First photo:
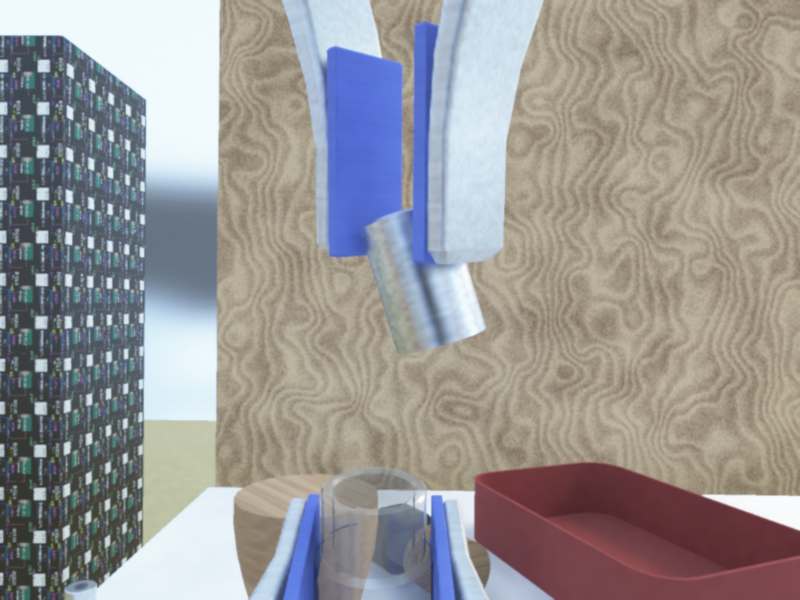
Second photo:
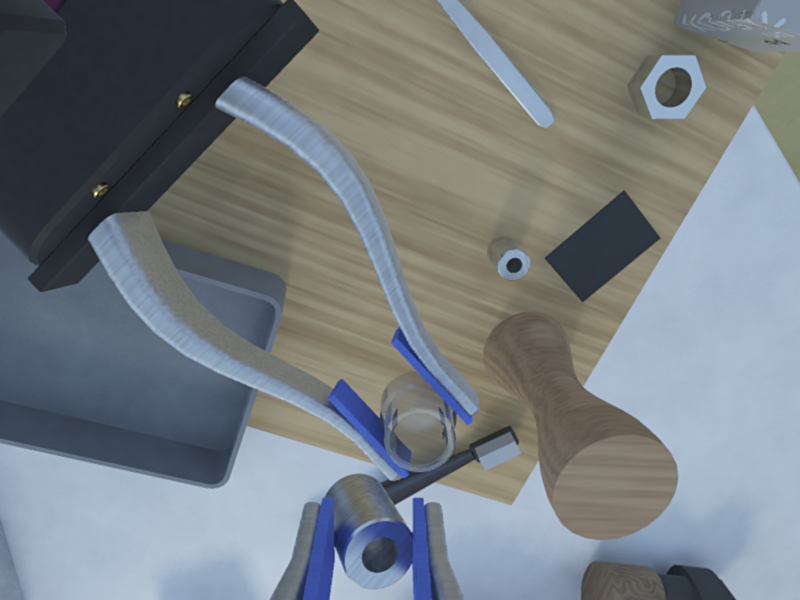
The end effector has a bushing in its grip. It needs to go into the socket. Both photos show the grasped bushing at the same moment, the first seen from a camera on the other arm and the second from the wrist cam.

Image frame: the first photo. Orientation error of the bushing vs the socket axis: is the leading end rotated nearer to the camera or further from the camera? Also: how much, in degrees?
Nearer, 7 degrees
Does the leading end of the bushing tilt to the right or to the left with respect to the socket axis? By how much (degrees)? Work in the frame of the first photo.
Right, 17 degrees
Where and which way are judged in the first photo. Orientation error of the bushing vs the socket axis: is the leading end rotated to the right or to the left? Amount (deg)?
Right, 17 degrees
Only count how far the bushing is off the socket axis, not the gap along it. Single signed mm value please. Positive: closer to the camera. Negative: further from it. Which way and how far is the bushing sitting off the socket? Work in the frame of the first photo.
11.4
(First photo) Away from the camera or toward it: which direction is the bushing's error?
Toward the camera.
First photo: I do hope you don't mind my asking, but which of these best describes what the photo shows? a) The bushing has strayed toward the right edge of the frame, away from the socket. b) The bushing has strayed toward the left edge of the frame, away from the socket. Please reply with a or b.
a
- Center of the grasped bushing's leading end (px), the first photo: [441, 340]
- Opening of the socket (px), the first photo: [373, 487]
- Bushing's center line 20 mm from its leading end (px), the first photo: [406, 223]
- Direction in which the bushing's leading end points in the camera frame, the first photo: [0.29, 0.96, 0.02]
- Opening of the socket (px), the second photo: [420, 440]
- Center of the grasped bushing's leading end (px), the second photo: [354, 504]
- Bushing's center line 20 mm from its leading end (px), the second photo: [378, 551]
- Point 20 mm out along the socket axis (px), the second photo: [423, 480]
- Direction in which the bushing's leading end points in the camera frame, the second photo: [-0.30, -0.15, 0.94]
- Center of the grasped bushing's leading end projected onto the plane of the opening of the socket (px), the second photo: [361, 439]
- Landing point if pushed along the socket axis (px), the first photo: [438, 517]
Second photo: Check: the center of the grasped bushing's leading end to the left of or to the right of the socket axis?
Left
